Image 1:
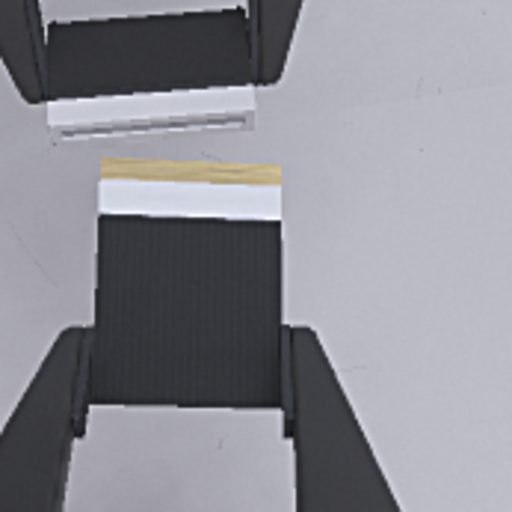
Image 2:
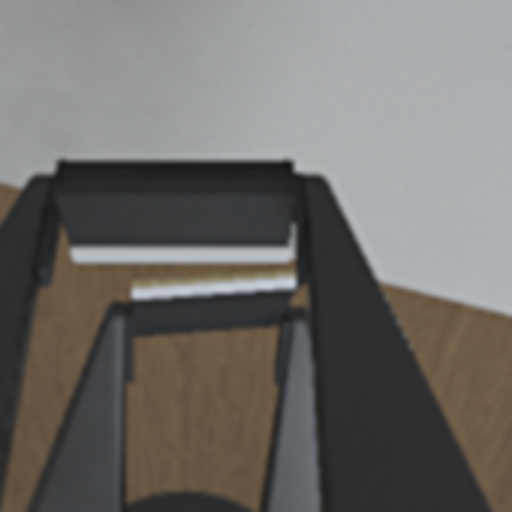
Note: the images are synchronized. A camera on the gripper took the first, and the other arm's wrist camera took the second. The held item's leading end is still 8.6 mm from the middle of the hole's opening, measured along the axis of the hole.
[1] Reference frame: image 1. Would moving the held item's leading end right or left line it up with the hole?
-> left
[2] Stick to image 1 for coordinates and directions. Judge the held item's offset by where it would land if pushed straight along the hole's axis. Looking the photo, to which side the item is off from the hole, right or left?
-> Right
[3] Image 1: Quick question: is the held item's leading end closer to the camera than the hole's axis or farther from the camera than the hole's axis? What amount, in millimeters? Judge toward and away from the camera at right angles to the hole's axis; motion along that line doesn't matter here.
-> closer, 1 mm
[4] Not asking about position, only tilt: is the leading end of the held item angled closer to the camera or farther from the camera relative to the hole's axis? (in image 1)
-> closer
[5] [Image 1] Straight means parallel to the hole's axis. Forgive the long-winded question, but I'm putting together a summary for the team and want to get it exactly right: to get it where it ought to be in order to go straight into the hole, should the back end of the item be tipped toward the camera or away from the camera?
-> Toward
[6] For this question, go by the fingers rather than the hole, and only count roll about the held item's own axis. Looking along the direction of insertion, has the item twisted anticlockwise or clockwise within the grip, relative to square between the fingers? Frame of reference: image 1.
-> clockwise
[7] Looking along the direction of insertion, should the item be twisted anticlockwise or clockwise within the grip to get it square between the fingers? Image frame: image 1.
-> anticlockwise
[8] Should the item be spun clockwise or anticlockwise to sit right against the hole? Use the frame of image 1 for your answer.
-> anticlockwise
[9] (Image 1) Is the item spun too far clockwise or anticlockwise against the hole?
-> clockwise
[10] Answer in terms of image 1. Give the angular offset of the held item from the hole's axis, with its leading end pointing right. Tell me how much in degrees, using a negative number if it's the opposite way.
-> 4.4
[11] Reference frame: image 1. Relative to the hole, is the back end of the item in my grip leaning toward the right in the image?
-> No
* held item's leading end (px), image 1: x=191, y=161
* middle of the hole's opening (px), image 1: x=153, y=128
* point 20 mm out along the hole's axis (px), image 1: x=158, y=226
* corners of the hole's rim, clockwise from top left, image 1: x=62, y=132, x=243, y=118, x=243, y=124, x=63, y=138
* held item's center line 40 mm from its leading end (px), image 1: x=187, y=395
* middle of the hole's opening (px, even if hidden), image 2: x=181, y=246
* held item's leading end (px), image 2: x=219, y=275
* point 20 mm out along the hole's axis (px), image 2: x=187, y=296
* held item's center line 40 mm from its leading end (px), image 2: x=207, y=329
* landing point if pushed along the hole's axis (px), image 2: x=219, y=253
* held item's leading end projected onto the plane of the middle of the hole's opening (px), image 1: x=188, y=120
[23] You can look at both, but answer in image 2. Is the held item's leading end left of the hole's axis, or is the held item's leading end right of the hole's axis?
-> right
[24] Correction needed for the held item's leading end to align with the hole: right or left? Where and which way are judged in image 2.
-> left
